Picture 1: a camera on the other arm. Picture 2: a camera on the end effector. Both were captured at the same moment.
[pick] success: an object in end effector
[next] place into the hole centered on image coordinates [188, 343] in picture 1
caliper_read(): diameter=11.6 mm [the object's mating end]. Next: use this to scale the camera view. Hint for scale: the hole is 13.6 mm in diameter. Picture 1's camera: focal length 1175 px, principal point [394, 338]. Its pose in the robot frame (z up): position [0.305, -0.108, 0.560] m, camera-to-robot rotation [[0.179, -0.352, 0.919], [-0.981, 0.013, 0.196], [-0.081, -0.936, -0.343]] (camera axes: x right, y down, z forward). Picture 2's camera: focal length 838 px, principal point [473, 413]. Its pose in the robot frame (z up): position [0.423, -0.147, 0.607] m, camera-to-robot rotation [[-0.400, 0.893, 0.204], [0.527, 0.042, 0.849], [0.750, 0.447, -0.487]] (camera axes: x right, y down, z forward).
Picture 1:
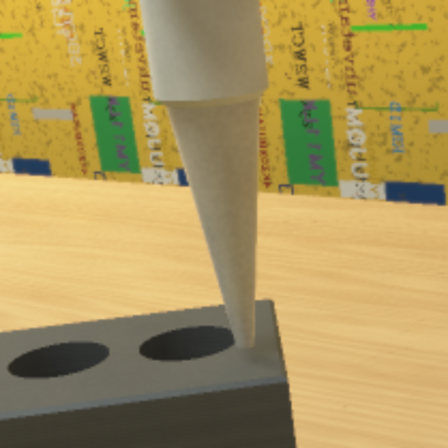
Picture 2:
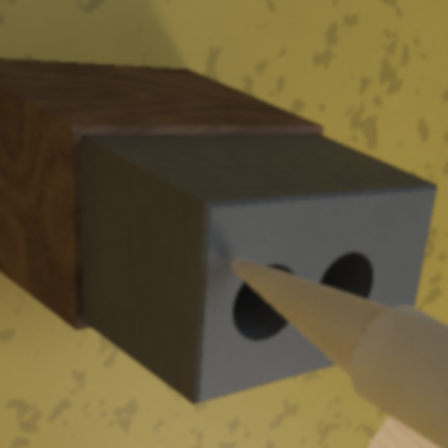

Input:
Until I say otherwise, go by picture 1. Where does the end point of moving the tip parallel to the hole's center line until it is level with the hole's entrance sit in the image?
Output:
[247, 356]
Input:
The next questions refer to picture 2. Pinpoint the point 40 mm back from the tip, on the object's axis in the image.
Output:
[427, 375]
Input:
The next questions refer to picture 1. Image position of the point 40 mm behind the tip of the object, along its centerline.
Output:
[204, 33]
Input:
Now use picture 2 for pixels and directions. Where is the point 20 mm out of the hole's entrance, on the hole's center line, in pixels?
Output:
[349, 353]
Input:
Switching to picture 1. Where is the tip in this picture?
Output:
[245, 345]
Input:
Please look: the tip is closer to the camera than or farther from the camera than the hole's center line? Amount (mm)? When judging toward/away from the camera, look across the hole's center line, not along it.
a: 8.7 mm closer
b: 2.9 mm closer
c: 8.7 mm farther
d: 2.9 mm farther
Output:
a
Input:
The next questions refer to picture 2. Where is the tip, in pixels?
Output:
[237, 264]
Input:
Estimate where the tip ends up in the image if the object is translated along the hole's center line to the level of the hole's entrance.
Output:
[231, 260]
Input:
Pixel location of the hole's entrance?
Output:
[267, 303]
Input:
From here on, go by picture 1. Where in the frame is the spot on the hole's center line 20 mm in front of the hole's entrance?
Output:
[167, 201]
